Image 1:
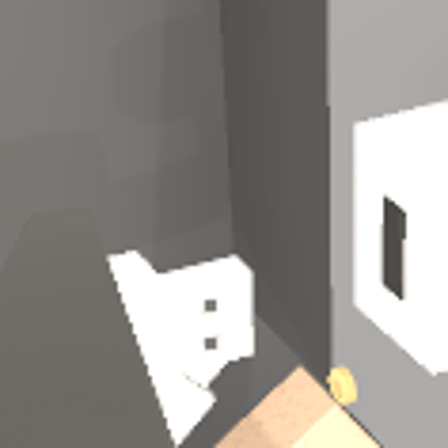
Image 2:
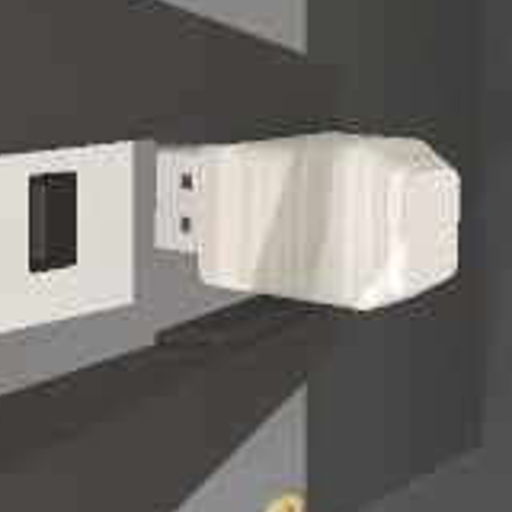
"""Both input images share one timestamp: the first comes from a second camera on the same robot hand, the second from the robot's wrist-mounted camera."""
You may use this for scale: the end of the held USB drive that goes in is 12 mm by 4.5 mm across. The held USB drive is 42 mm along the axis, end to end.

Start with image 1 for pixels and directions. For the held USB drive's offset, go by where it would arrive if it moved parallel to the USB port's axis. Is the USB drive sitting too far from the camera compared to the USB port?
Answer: Yes

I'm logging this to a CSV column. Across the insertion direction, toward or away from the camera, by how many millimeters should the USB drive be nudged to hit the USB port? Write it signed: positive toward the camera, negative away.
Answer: 4.3

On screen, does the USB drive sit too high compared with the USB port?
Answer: No

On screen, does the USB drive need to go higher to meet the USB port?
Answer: Yes
